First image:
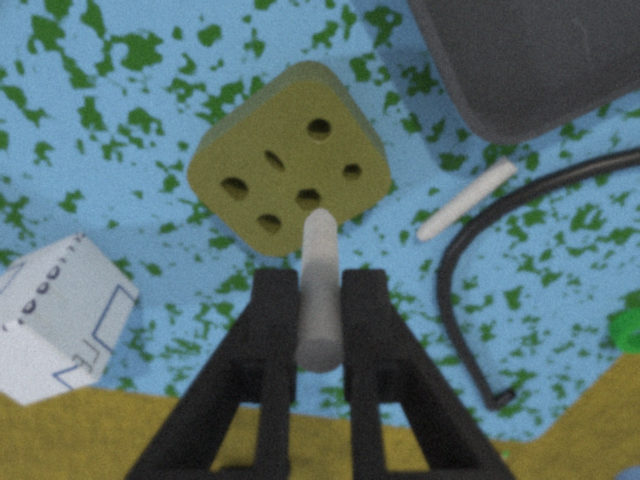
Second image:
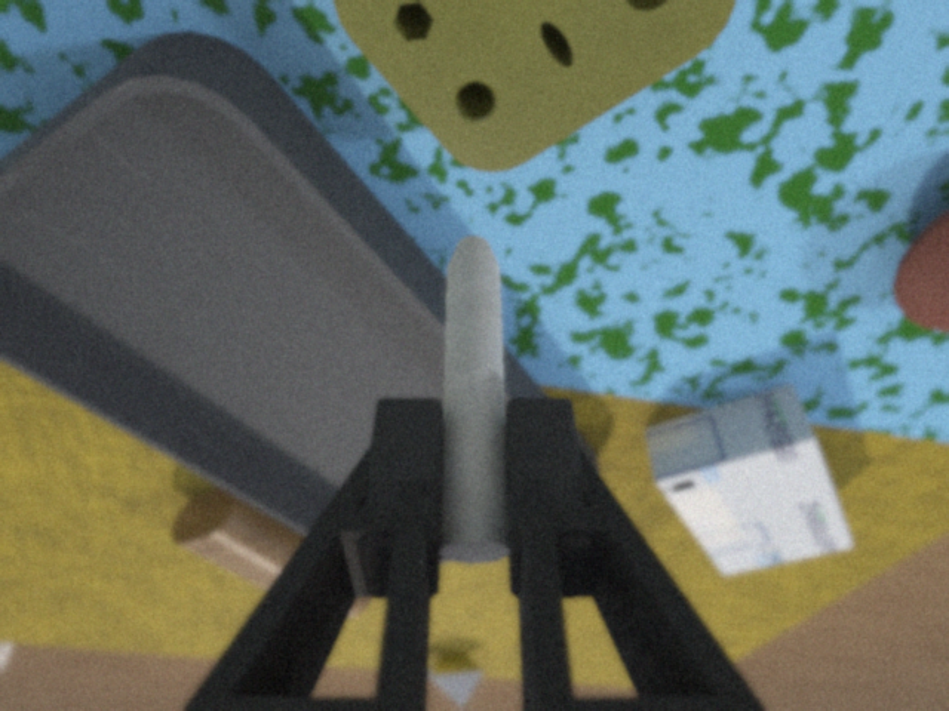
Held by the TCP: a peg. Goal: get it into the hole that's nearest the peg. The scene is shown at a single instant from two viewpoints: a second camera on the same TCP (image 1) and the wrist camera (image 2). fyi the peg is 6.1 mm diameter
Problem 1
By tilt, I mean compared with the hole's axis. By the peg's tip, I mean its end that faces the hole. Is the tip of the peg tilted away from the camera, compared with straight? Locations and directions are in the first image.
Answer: Yes

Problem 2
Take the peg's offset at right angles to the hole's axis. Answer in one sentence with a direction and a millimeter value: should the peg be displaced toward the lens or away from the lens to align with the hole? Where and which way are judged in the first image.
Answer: It should be displaced 1.2 mm toward the lens.

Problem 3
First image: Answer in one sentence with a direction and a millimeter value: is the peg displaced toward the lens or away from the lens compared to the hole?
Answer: It is displaced 1.2 mm away from the lens.
